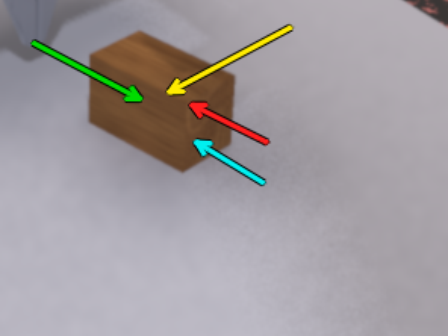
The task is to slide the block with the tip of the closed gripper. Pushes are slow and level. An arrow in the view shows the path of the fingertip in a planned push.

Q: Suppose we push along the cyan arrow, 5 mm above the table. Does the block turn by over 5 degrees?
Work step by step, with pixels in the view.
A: The push goes from (262, 182) to (196, 142).
In the view, it goes mostly left.
The center of mass is at (160, 99). Projected to the push's height, it's at (159, 119).
The push's line passes through the center of mass.
Pushing left, through the center of mass, slides it with almost no turn.
Answer: No.
